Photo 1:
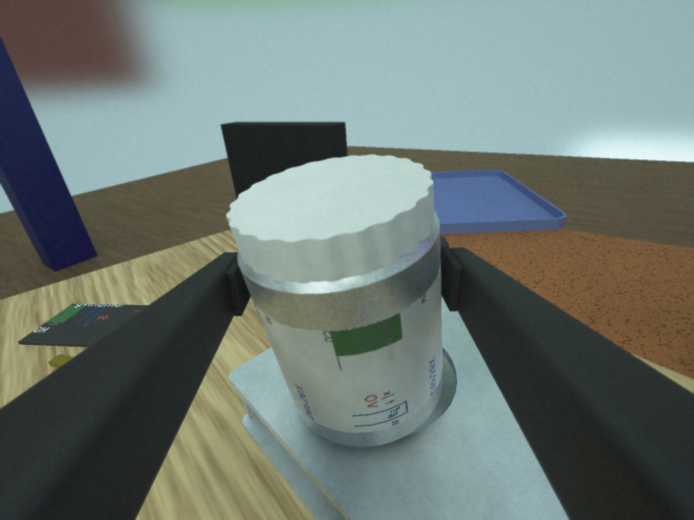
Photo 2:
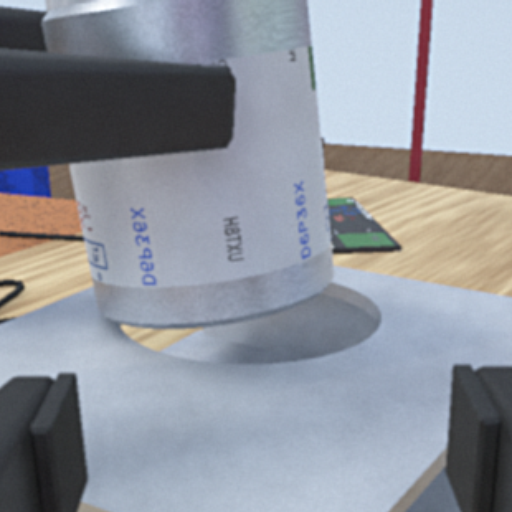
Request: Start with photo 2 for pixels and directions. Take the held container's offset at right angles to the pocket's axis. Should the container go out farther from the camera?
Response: No
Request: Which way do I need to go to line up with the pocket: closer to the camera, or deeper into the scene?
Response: Closer to the camera.
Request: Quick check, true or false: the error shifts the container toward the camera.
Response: False
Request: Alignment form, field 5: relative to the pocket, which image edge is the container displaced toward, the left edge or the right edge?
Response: Left edge
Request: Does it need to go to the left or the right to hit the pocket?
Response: right
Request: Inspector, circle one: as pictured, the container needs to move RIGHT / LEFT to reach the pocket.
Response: Right
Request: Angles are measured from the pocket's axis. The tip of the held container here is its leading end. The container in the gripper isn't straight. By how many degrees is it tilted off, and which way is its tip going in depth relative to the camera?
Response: 4°, tip toward the camera
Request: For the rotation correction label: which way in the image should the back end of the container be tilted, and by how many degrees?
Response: Right, 7°
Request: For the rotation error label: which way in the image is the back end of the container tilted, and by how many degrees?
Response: Left, 7°
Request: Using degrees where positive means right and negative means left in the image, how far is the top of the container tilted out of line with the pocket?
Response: -7°
